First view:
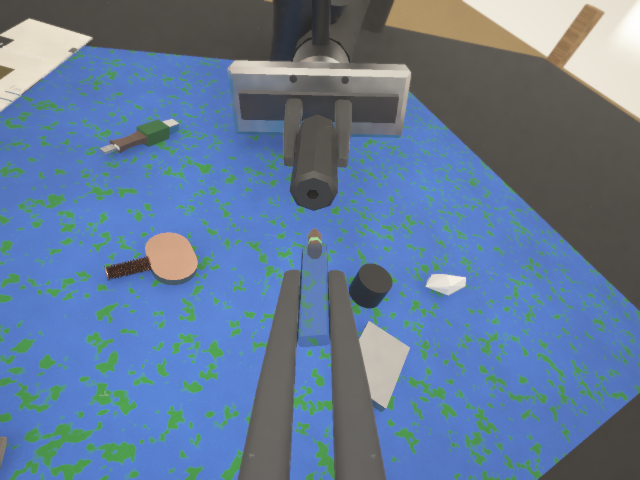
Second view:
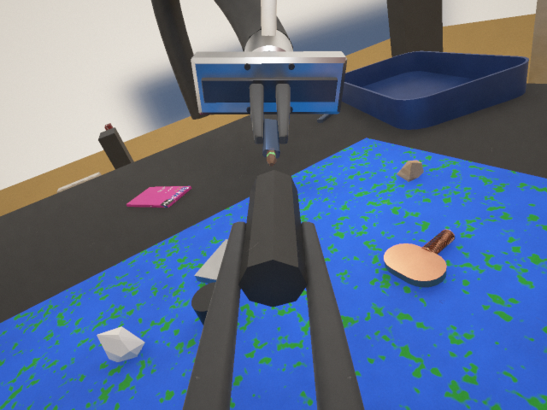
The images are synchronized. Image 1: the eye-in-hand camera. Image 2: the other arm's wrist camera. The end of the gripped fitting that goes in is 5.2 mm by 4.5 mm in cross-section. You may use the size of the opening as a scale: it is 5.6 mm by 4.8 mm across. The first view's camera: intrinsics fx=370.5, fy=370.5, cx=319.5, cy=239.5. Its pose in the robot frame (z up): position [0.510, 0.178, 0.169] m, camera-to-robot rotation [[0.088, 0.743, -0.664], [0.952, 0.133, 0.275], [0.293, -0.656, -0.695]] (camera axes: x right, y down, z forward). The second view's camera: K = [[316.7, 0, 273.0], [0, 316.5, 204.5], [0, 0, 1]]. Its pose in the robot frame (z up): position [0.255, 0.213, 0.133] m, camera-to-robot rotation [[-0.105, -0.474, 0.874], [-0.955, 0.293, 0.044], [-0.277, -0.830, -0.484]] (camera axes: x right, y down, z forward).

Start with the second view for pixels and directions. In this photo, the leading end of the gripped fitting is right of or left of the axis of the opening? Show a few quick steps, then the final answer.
Tip at x=271, y=164, opening at x=274, y=188
Gap along the axis ≈ 24.2 mm
Pushed straight in, it lands at x=271, y=188
Its miss has a component of 3.9 px left
Scale that way ≈ 2.16 px/mm
Offset = 3.9 / 2.16 = 1.8 mm
So: left
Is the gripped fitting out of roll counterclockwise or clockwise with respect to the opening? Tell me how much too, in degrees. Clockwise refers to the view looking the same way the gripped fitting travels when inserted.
counterclockwise, 8 degrees
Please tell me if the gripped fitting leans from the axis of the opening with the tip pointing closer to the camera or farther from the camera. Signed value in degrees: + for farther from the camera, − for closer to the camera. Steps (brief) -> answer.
Tip at x=271, y=164
50 mm back along its center line: x=270, y=123
If it were straight, that would be at x=272, y=130
The difference has a component of 6.1 px closer to the camera
At about 1.48 px/mm, that's 6.1 / 1.48 = 4.1 mm
Its back end leans asin(4.1 / 50) = 5° that way, so its tip points farther from the camera
So: 5
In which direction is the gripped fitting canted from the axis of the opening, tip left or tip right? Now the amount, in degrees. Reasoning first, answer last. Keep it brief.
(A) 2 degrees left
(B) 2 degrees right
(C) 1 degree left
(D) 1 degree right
Tip at x=271, y=164
50 mm back along its center line: x=270, y=123
If it were straight, that would be at x=272, y=130
The difference has a component of 2.1 px left
At about 1.53 px/mm, that's 2.1 / 1.53 = 1.4 mm
Its back end leans asin(1.4 / 50) = 2° that way, so its tip points right
So: B
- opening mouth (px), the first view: x=312, y=194
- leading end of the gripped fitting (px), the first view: x=314, y=230
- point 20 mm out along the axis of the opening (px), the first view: x=310, y=223
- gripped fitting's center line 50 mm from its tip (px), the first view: x=313, y=335
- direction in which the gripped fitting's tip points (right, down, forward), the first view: [0.00, -0.61, 0.79]
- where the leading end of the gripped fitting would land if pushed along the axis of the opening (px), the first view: x=316, y=194
